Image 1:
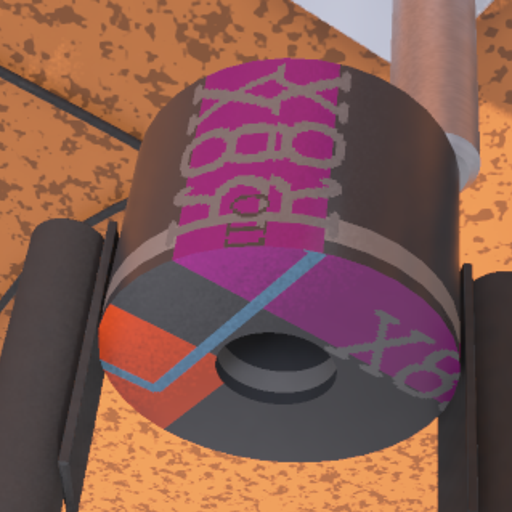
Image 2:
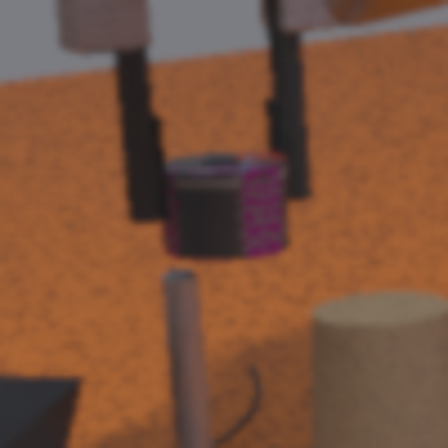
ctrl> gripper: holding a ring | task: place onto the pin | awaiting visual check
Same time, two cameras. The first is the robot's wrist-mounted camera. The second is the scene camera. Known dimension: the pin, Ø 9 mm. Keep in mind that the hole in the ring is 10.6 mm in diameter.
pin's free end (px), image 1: [433, 175]
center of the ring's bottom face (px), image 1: [295, 191]
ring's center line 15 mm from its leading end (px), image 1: [282, 313]
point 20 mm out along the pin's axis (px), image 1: [433, 339]
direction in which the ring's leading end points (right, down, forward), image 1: [0.12, -0.86, 0.50]
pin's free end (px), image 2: [179, 271]
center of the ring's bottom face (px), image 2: [227, 248]
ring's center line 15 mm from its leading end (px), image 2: [223, 188]
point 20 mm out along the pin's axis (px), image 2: [172, 190]
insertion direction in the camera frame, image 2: [0.05, 0.97, 0.24]
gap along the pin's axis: 3.6 mm
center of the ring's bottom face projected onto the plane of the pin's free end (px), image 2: [228, 262]
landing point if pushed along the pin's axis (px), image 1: [298, 164]
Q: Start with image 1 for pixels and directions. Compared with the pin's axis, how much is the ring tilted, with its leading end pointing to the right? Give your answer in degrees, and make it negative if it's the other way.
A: +1
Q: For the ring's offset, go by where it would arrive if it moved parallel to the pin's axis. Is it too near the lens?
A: Yes
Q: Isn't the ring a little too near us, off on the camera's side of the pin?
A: Yes
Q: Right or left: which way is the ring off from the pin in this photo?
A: It's off to the left.
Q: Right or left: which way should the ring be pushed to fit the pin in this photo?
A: It should be pushed to the right.
